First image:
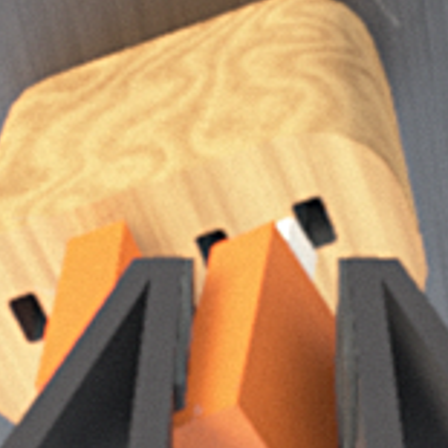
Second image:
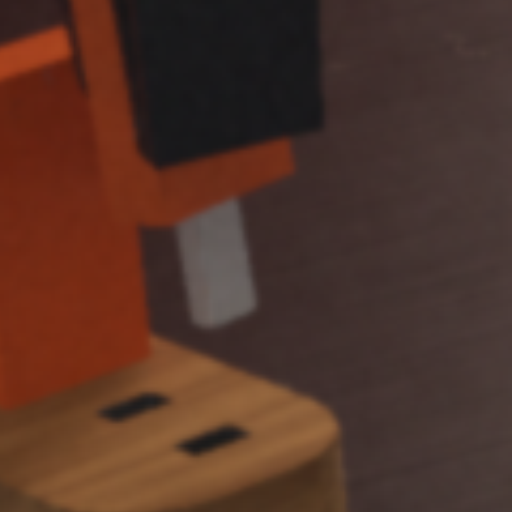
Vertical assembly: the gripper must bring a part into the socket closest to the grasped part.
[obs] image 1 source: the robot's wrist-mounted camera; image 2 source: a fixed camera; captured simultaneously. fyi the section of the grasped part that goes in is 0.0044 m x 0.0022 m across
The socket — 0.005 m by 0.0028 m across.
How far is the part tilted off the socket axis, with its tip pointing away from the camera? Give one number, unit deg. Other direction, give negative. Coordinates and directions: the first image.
-2
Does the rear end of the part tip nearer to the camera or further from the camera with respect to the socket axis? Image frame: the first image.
further
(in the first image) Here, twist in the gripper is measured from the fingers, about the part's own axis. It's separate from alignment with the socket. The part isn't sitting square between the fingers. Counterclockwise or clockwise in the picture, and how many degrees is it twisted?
Counterclockwise, 30°
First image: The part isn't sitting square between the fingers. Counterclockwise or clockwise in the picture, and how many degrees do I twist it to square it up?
Clockwise, 30°
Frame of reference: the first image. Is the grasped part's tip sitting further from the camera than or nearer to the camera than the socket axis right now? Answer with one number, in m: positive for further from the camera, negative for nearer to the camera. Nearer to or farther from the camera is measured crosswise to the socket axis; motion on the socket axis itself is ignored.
-0.003
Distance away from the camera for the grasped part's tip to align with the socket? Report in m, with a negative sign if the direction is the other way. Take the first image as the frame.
0.003
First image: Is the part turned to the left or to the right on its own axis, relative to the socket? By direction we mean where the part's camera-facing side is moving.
left
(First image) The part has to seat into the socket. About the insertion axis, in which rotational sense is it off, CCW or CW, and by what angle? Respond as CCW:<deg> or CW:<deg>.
CCW:10
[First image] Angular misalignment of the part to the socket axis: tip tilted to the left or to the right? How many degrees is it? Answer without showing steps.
right, 7°
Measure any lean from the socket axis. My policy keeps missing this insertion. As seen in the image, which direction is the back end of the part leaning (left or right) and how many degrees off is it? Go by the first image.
Left, 7 degrees
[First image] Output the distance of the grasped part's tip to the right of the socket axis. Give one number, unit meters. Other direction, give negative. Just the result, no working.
-0.002
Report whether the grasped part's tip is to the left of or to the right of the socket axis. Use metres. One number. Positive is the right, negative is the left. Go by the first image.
-0.002
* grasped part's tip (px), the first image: (293, 241)
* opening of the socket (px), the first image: (314, 223)
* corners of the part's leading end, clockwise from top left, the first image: (269, 226), (292, 215), (317, 256), (295, 266)
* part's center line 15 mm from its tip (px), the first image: (276, 339)
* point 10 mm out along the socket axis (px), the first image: (319, 277)
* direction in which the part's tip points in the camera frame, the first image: [0.10, -0.50, 0.86]
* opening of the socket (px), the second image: (212, 440)
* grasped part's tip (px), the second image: (225, 316)
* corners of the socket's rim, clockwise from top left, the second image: (171, 446), (228, 424), (253, 434), (196, 456)
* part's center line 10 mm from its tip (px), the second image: (200, 178)
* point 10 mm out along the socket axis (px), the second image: (198, 306)
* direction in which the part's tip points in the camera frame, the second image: [0.17, 0.96, 0.21]
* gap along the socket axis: 0.008 m
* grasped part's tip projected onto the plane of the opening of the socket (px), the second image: (236, 423)
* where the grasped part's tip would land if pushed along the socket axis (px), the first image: (291, 199)
